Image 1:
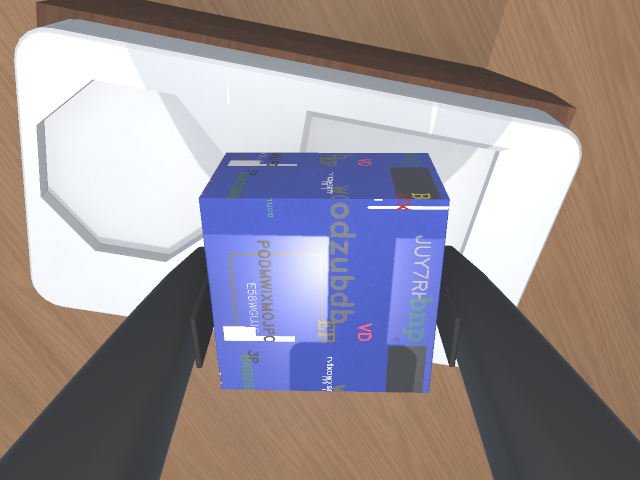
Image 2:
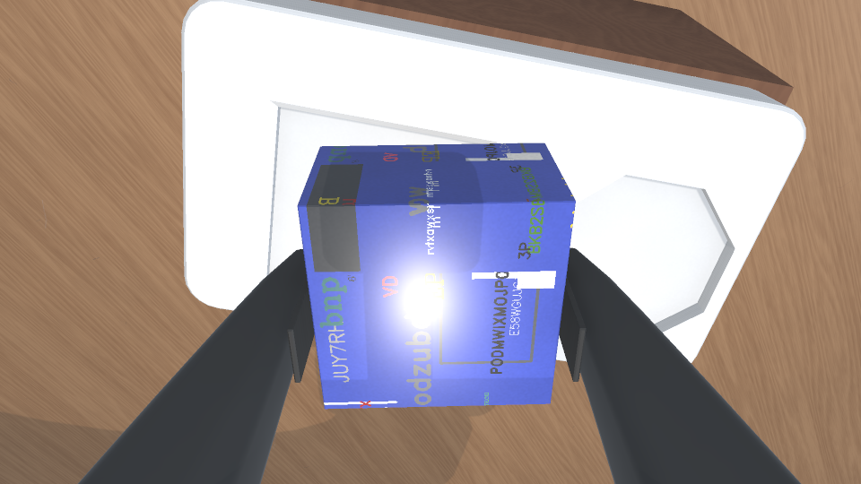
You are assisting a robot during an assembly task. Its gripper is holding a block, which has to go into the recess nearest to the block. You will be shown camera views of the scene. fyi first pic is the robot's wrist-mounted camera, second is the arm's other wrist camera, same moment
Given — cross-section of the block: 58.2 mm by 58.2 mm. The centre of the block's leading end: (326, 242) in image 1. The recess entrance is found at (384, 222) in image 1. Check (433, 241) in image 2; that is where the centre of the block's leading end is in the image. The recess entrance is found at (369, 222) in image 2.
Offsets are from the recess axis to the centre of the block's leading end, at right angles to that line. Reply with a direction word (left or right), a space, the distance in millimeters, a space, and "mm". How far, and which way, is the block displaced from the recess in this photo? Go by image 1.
left 19.3 mm
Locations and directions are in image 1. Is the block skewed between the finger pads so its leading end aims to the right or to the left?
right
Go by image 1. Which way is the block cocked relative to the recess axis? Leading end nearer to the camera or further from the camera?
further
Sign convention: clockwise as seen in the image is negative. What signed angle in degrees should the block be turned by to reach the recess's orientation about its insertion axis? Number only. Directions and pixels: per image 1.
-11
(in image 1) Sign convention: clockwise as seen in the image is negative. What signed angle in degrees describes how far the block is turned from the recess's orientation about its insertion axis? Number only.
11
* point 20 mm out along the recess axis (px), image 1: (391, 251)
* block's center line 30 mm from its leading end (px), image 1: (324, 294)
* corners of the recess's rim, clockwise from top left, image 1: (312, 118), (501, 153), (445, 308), (282, 282)
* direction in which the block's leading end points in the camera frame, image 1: [0.03, -0.45, 0.89]
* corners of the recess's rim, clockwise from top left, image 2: (276, 108), (488, 147), (447, 317), (264, 288)
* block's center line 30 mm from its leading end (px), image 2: (436, 303)
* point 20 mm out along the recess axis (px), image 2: (362, 255)
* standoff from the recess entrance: 13.0 mm
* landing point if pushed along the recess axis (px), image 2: (433, 221)
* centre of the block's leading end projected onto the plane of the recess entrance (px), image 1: (326, 223)
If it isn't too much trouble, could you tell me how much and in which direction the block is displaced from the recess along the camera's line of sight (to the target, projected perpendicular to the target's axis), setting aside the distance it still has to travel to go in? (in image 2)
2.9 mm toward the camera
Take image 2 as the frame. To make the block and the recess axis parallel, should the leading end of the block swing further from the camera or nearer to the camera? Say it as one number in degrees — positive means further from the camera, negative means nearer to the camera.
1
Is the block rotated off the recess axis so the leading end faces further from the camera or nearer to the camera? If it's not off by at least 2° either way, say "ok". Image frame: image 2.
ok
